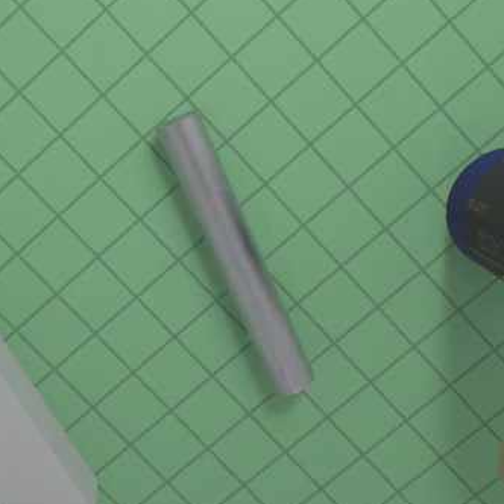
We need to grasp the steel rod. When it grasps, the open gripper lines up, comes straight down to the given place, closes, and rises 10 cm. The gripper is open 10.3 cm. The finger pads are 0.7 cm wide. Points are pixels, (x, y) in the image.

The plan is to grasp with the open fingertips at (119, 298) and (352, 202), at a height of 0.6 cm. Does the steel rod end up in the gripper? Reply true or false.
true
